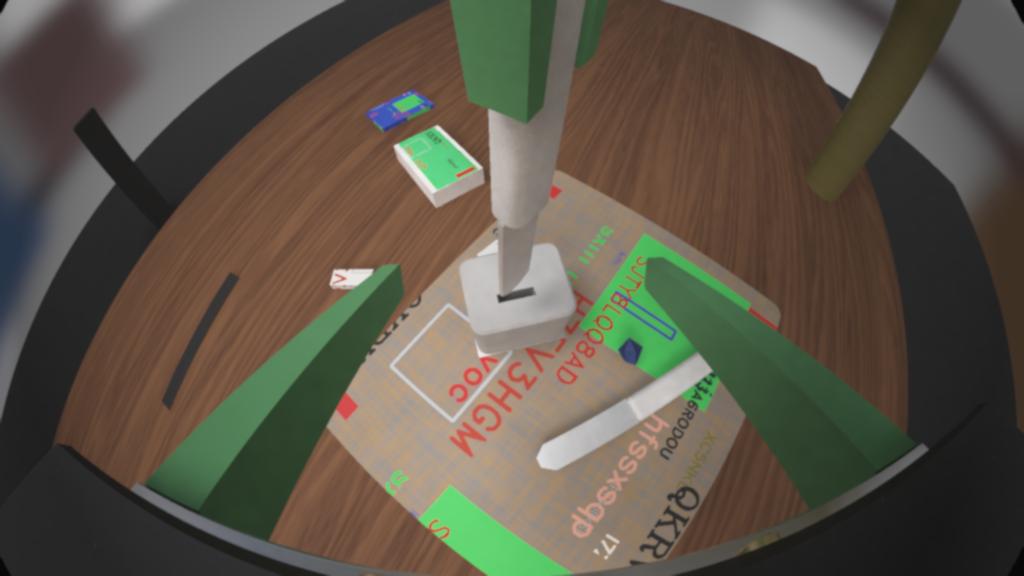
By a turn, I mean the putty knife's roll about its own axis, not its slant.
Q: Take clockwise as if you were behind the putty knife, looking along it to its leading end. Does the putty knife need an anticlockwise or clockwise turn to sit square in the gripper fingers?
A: anticlockwise
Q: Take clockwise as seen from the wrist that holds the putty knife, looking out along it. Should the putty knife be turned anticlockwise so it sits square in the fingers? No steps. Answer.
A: yes
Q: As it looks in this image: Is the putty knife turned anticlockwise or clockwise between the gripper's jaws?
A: clockwise
